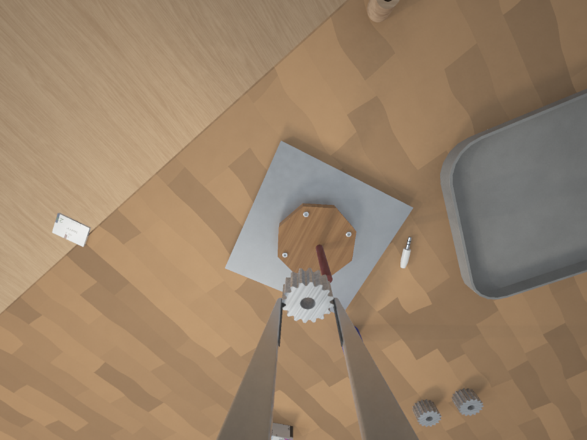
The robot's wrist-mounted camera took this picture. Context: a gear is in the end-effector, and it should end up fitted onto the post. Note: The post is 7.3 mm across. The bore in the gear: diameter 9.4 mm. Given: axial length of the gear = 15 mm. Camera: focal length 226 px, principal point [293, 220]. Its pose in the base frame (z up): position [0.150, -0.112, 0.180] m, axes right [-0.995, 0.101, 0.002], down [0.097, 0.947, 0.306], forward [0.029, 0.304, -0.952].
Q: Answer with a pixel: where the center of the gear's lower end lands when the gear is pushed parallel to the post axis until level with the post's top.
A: [305, 274]
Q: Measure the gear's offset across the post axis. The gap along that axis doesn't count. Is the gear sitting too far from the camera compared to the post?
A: No
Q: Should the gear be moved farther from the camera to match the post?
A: Yes
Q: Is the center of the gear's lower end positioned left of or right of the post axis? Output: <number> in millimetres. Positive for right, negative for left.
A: -15
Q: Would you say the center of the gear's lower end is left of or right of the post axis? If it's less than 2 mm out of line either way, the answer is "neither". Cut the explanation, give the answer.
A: left
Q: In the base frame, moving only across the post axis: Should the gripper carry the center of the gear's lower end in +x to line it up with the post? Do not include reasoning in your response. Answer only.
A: no
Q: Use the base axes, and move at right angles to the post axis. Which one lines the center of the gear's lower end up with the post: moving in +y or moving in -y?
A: +y
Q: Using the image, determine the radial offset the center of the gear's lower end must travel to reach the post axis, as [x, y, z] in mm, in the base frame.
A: [-16.0, 6.2, 0.0]
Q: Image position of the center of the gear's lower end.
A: [306, 287]
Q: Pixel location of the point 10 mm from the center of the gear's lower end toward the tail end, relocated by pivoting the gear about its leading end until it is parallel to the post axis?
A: [307, 297]
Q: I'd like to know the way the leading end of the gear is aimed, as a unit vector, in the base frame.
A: [-0.02, -0.08, -1.00]
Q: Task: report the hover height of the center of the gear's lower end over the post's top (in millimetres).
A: 17 mm
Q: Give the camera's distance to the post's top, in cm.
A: 17.5 cm
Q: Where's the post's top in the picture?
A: [327, 279]
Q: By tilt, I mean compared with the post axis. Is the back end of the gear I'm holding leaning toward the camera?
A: No.
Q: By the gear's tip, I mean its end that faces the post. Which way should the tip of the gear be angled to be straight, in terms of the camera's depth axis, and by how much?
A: Away from the camera, 5°
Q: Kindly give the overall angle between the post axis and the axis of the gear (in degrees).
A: 5°
